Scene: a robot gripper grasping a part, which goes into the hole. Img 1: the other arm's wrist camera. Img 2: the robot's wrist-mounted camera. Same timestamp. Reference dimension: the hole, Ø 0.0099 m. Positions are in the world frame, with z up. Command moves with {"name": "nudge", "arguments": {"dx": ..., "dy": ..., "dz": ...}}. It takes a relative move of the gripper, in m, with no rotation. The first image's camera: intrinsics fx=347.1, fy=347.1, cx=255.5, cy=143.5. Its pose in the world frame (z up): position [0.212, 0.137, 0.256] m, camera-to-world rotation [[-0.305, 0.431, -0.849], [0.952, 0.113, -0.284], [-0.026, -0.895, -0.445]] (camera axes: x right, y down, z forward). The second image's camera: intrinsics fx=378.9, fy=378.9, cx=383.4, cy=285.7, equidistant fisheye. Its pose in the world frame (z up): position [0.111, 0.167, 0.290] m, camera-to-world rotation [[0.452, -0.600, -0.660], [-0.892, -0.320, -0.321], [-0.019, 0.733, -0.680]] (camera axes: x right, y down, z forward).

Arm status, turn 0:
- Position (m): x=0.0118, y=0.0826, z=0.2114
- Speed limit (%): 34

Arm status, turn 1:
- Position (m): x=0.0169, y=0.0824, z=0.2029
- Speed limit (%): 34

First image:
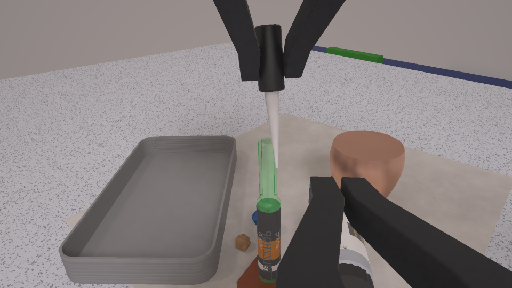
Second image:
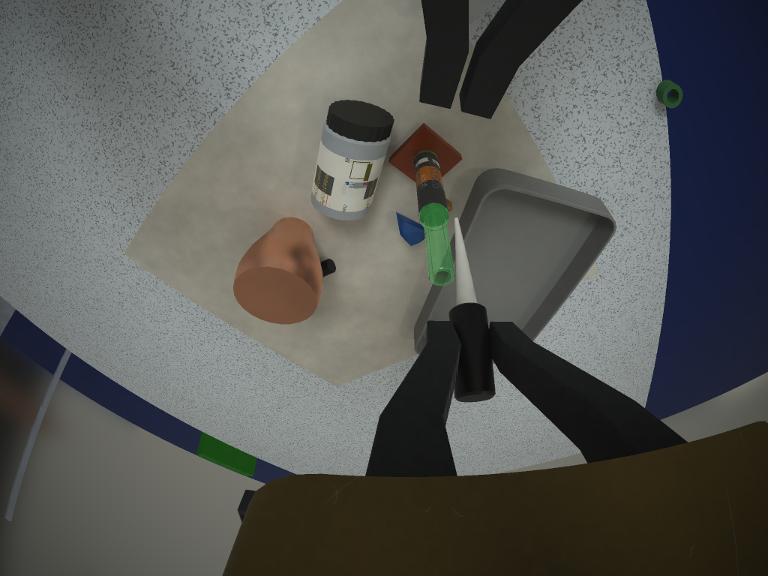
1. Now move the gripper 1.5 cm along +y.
{"name": "nudge", "arguments": {"dx": 0.0000, "dy": 0.0150, "dz": 0.0000}}
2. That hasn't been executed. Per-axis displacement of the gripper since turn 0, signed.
x=0.0051, y=-0.0002, z=-0.0085
